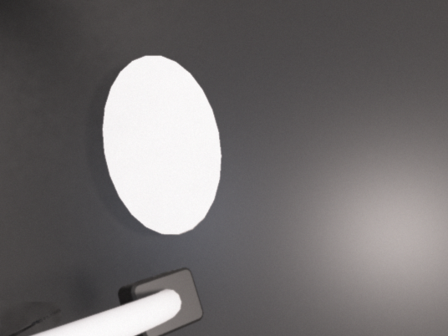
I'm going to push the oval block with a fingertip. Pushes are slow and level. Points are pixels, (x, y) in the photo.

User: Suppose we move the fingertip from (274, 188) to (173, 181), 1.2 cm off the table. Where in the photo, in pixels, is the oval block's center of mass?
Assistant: (162, 146)

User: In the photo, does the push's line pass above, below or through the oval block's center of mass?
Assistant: Below it

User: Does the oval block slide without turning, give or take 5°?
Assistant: No.
